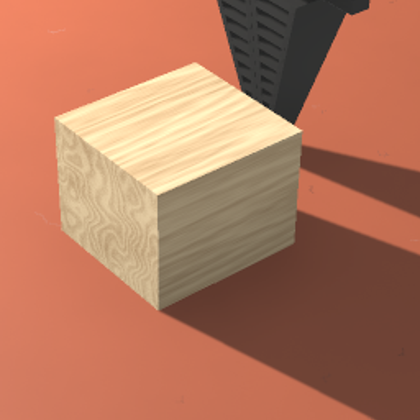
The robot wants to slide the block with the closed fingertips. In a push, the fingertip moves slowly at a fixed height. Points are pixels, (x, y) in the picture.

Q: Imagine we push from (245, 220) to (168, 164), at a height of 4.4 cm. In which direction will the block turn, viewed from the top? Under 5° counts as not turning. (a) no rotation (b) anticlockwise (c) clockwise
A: c
